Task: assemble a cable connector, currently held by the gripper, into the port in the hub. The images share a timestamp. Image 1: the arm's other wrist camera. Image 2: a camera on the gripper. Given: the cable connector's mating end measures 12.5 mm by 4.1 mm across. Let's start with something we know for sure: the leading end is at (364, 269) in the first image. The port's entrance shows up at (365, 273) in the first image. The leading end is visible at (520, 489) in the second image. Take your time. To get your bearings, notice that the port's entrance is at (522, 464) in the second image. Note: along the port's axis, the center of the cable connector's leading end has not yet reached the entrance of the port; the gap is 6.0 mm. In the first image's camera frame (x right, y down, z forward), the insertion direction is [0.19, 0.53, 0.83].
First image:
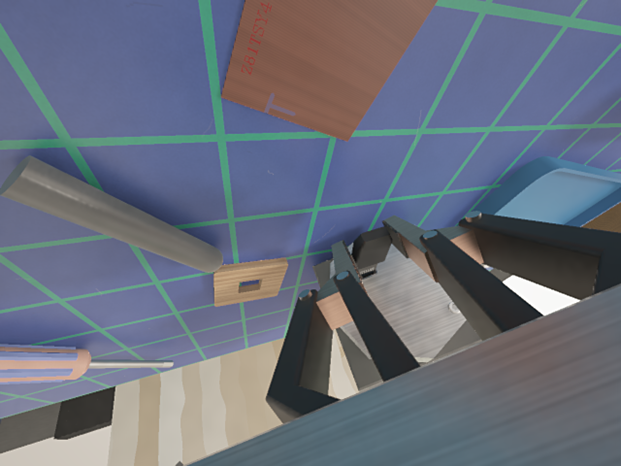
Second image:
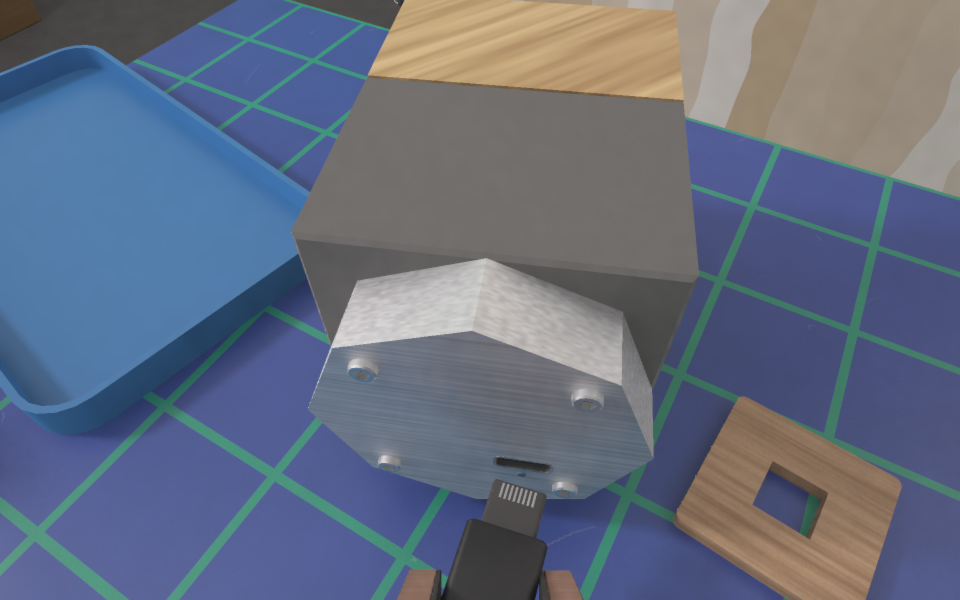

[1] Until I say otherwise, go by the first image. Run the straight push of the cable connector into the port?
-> Not yet. Swing the cable connector's tail end 8° left and 3° towards the camera, pivoting on its leading end. Then slide it straight in.
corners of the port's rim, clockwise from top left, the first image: (353, 274), (373, 266), (377, 273), (356, 281)
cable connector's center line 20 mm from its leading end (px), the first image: (370, 251)
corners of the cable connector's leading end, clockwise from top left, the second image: (494, 477), (547, 493), (546, 500), (494, 484)
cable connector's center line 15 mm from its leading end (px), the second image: (501, 553)
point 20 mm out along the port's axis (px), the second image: (512, 551)
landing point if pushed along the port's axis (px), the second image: (523, 464)
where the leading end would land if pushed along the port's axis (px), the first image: (365, 273)
